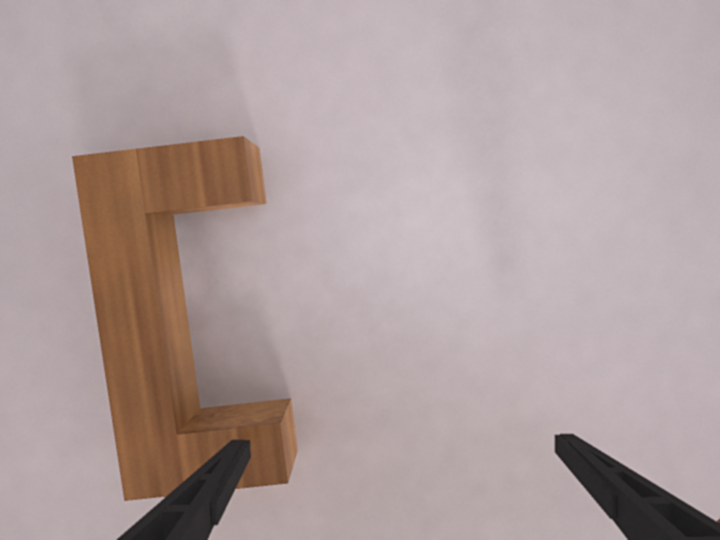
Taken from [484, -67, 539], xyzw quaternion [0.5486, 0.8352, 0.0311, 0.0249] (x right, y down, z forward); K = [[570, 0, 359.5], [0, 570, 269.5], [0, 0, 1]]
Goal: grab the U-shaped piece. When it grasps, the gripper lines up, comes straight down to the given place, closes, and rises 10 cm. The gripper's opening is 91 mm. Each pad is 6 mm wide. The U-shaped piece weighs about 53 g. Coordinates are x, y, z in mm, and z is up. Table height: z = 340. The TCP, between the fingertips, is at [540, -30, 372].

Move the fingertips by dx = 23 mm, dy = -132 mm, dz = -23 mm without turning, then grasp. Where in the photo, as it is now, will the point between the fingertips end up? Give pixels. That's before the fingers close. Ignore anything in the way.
[12, 329]

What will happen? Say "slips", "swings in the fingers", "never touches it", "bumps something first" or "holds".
bumps something first
